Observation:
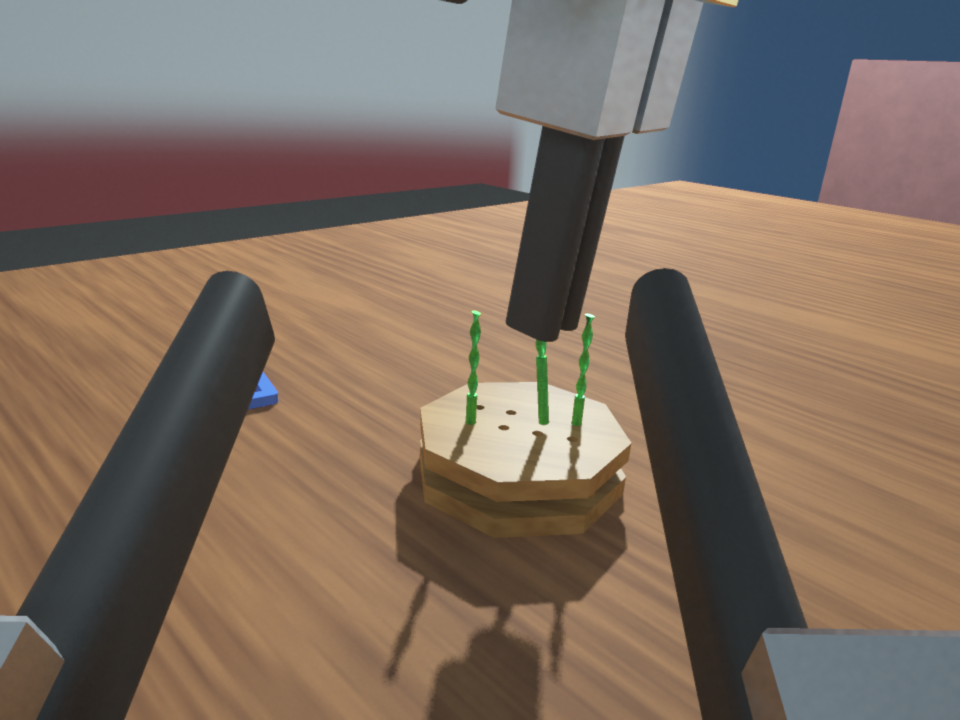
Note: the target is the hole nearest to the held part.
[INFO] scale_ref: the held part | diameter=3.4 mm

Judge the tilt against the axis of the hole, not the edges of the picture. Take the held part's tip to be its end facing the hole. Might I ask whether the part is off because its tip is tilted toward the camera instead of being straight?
Yes
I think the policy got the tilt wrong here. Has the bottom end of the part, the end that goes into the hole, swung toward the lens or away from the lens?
toward
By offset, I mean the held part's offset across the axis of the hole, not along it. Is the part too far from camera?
Yes
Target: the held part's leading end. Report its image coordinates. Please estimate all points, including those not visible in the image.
[543, 423]
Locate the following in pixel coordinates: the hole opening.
[537, 433]
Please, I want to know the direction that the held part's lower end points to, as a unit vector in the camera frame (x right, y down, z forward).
[0.06, 0.95, 0.29]
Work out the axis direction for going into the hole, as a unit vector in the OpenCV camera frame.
[-0.05, 0.92, 0.39]
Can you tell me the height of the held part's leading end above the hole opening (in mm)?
2.3
